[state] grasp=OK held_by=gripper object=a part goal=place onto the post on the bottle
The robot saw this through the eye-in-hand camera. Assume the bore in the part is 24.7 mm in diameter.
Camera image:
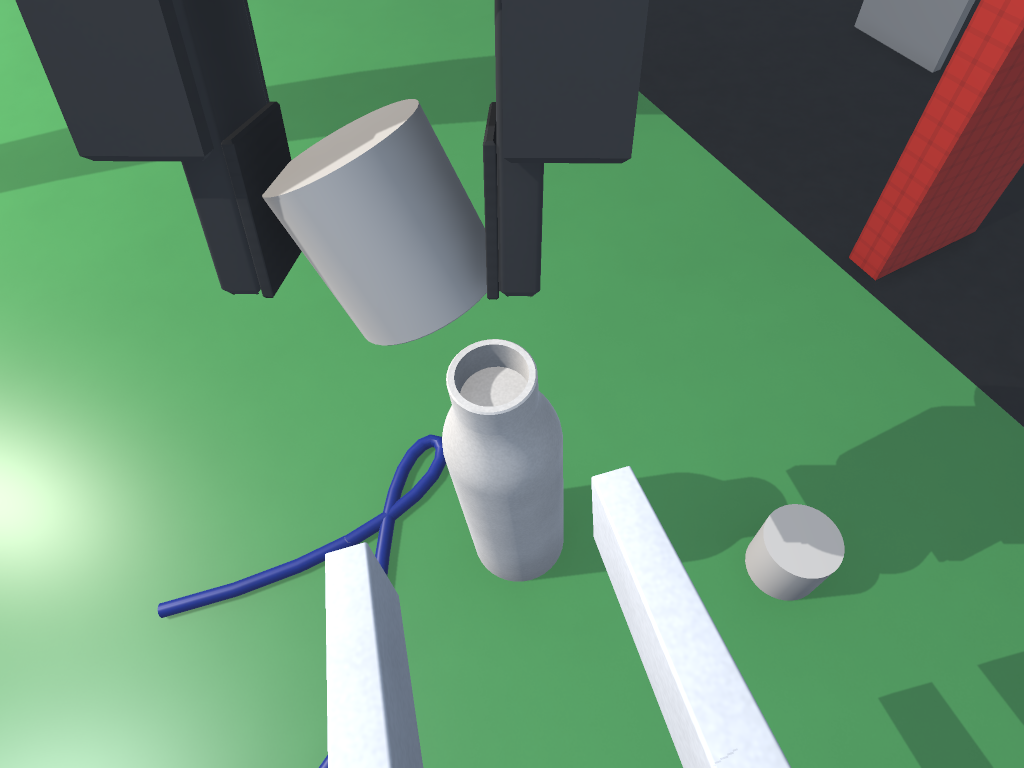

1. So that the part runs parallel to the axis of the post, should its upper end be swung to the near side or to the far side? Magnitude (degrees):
Near side, 21°
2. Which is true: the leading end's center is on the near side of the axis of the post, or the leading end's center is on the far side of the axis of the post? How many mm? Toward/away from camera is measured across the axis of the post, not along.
Near side, 17 mm
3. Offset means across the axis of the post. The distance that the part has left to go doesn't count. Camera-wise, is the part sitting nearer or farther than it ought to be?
nearer
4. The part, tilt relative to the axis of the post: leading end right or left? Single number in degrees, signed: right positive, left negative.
17
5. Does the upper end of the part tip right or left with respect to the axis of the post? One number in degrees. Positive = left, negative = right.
17
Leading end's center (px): [431, 294]
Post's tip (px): [491, 374]
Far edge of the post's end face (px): [483, 340]
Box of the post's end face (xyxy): [447, 339, 535, 412]
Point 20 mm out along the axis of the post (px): [483, 326]
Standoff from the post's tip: 53 mm
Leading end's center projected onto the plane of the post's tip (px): [468, 438]
